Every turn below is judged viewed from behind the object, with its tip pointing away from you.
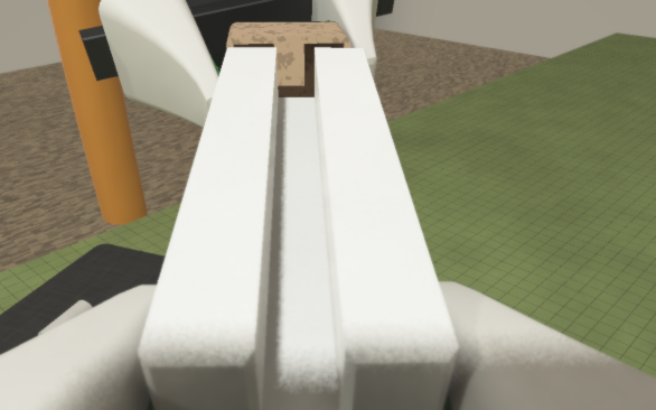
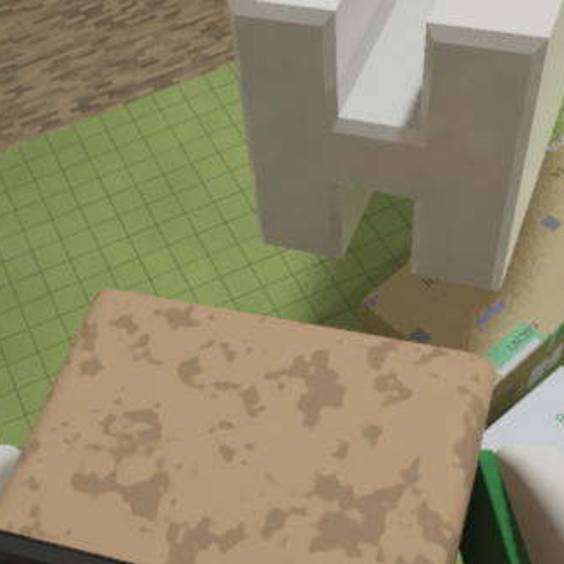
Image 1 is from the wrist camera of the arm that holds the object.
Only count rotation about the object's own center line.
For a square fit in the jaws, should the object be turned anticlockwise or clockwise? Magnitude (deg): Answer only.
0.0°
